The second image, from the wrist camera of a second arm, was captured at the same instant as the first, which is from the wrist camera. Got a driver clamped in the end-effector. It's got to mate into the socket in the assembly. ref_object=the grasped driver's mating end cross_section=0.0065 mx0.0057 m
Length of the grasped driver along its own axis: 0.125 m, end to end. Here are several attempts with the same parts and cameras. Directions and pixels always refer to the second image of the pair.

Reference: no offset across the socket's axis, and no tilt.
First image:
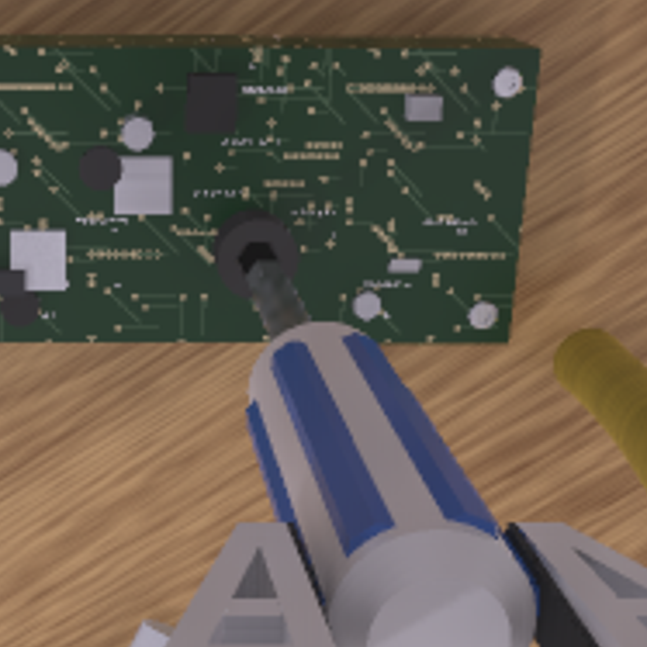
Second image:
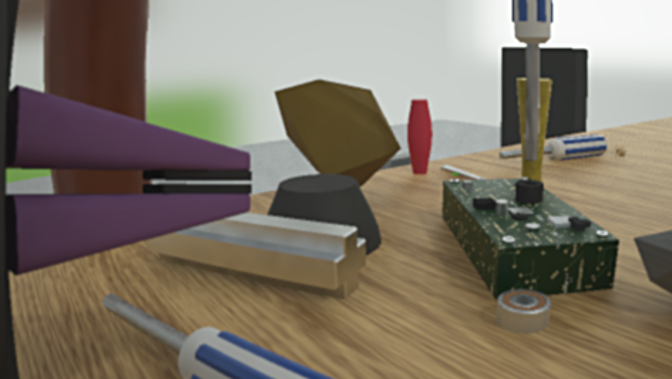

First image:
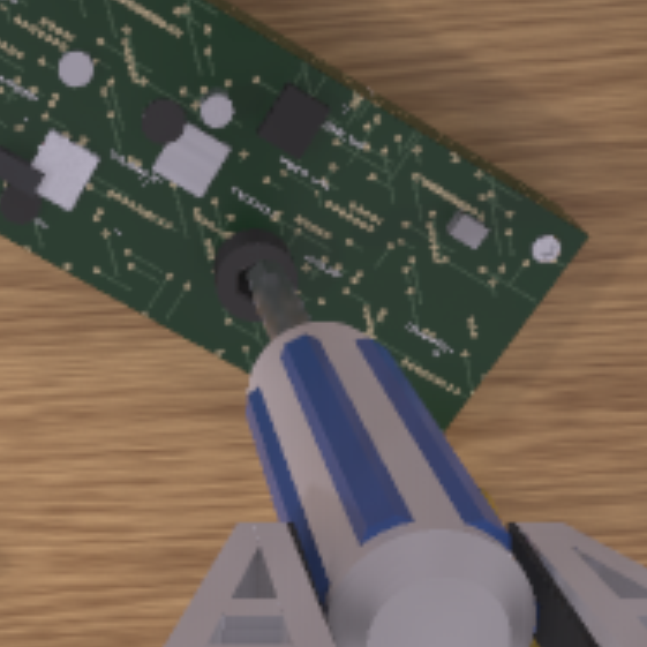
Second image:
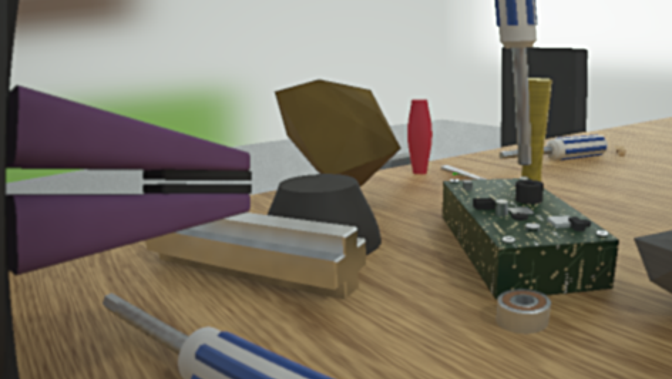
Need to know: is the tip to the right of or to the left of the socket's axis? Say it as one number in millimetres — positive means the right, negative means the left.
-3

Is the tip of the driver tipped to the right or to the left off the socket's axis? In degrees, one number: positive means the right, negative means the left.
4

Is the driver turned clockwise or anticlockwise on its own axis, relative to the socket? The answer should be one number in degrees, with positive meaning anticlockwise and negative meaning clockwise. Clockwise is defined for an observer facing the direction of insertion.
19
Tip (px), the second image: (524, 164)
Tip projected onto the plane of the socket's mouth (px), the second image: (523, 183)
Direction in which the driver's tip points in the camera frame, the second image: [0.09, 0.97, 0.24]

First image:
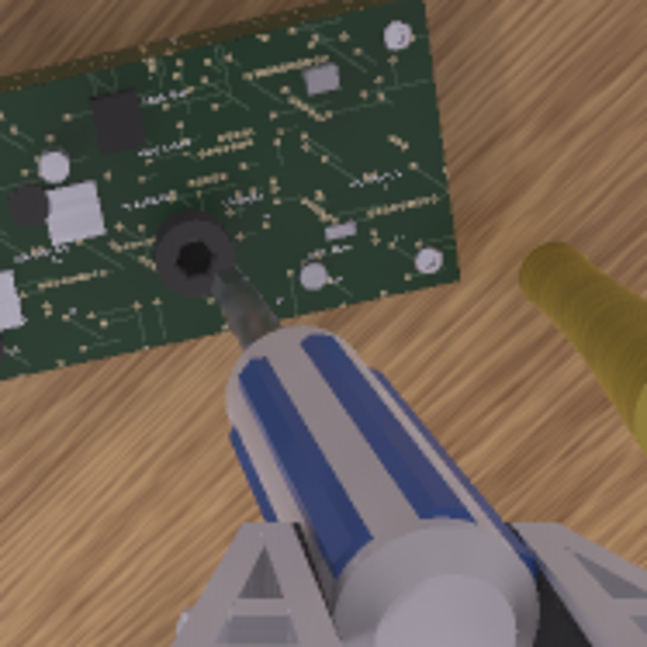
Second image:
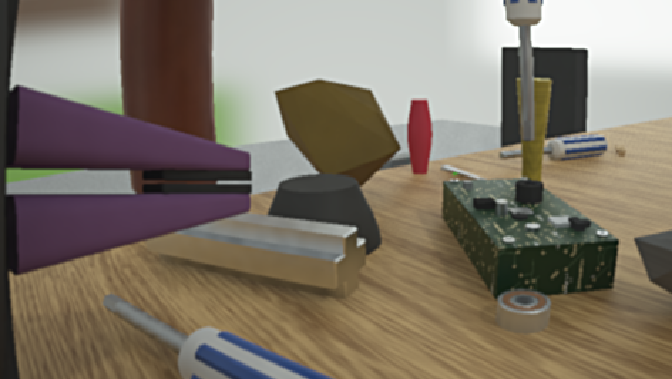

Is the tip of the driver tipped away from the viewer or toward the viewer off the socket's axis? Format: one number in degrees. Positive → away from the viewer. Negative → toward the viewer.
-2

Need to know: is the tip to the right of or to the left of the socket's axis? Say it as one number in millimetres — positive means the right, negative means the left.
-2

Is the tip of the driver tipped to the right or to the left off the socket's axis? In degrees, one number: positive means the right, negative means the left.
2

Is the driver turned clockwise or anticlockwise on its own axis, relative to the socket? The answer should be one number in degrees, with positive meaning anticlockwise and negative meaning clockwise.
3
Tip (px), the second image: (528, 140)
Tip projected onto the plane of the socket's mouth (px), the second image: (526, 180)
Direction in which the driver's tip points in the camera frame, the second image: [0.05, 0.98, 0.19]
